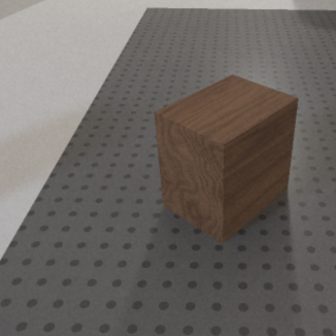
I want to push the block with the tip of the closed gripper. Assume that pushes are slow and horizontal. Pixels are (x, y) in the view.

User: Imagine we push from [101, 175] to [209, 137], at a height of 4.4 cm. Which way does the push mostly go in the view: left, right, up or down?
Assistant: right

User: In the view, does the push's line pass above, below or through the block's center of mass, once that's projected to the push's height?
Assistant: Below it

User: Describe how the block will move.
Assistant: It slides, and turns counterclockwise by about 10° (seen from above).
